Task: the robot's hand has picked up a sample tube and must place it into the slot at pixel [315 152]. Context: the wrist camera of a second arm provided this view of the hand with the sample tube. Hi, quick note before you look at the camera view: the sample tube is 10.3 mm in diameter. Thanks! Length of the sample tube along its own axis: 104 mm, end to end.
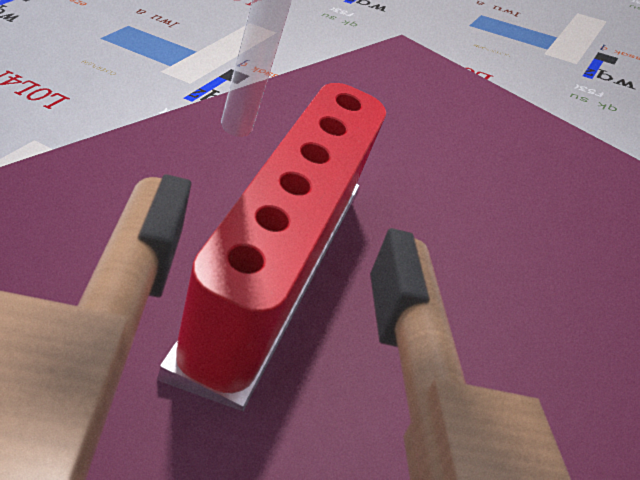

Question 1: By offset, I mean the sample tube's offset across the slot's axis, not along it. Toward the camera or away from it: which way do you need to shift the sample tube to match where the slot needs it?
Away
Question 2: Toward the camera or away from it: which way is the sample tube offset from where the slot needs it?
Toward
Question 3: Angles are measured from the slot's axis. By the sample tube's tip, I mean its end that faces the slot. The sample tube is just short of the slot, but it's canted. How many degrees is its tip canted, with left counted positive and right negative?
+2°
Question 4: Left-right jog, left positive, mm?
-28.4 mm
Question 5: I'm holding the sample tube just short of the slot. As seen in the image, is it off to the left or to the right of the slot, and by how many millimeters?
To the left, 28.4 mm
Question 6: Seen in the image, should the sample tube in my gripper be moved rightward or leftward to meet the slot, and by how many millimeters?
Rightward, 28.4 mm
